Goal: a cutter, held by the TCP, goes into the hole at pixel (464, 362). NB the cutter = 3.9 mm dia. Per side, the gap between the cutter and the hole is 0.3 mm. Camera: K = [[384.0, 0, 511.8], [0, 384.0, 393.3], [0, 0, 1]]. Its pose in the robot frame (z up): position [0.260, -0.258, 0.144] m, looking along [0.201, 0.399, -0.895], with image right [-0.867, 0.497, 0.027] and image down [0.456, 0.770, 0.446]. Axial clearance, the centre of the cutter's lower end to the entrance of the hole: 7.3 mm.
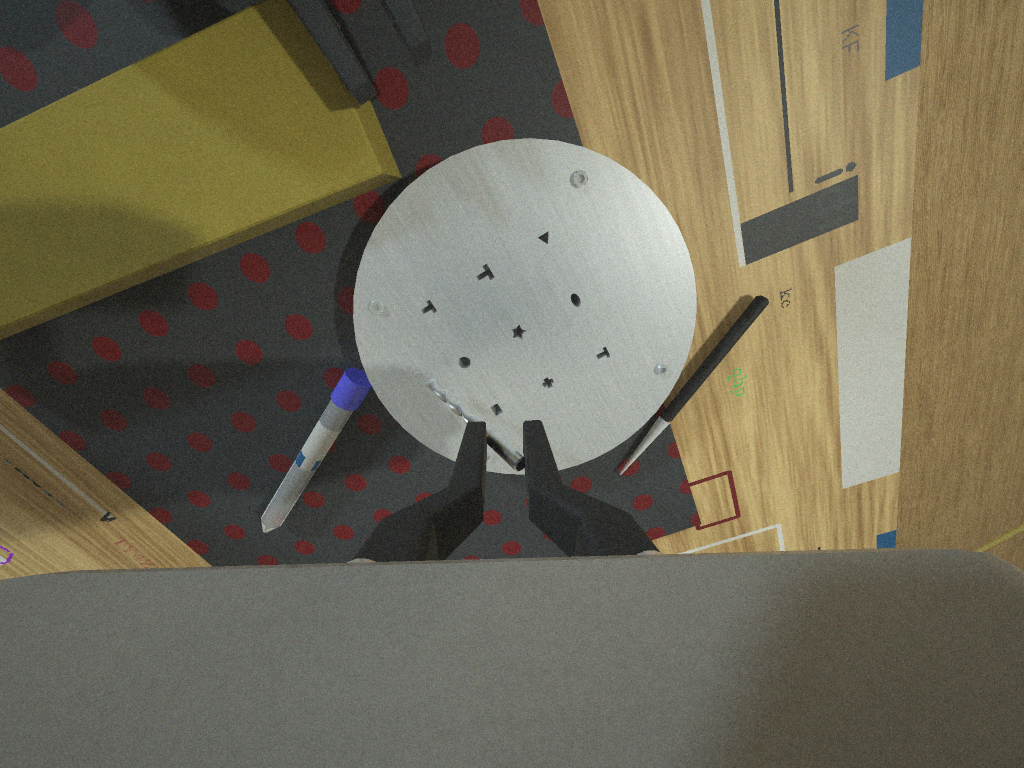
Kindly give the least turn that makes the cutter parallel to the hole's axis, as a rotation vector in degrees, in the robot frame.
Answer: [19, 28, 0]
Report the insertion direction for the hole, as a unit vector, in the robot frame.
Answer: [0.00, 0.00, -1.00]
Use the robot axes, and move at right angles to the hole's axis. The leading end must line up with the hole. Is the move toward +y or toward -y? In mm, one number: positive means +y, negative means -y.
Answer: 2
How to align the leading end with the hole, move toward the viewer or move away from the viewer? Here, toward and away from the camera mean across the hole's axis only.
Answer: Toward
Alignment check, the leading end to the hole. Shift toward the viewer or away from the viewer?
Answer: Toward
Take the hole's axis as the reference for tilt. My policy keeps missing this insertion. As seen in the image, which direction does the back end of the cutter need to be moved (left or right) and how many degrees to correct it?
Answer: Left, 32 degrees
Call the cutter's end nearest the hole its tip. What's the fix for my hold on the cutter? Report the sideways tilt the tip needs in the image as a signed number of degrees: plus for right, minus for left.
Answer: 32°
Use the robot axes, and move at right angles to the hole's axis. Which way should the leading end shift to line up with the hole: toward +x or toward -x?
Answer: -x
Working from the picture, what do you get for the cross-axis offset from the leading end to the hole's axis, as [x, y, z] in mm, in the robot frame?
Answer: [-12.2, 2.1, 0.0]
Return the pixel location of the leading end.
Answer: [430, 382]
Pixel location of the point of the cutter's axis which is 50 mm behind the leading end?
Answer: [511, 457]
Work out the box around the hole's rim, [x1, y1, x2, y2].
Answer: [458, 356, 470, 368]
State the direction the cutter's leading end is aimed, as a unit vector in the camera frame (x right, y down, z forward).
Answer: [-0.57, -0.40, 0.72]
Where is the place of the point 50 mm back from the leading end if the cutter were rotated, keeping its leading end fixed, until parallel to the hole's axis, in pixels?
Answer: [394, 472]
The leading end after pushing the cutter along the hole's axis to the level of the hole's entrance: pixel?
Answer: [433, 373]
